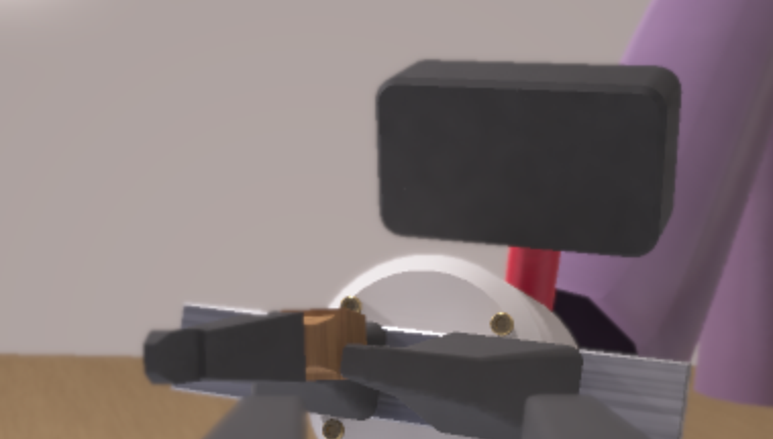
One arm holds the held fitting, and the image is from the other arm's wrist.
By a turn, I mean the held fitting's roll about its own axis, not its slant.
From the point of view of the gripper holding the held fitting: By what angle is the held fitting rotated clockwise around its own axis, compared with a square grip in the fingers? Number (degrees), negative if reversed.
8.0
